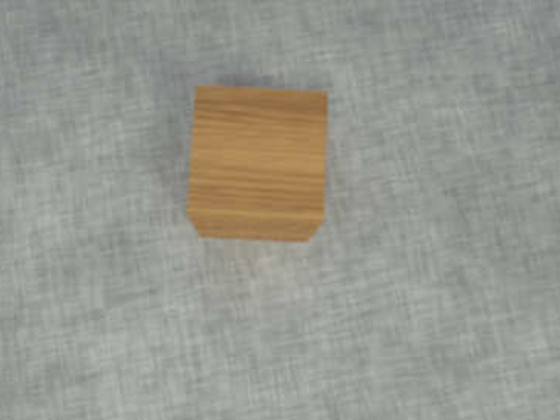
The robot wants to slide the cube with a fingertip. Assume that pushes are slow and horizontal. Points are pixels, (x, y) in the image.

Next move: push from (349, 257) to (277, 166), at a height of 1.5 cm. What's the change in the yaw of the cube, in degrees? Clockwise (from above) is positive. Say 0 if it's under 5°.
-17

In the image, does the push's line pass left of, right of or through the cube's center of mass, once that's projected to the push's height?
Right of it

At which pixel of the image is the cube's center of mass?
(257, 172)

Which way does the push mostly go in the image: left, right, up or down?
up
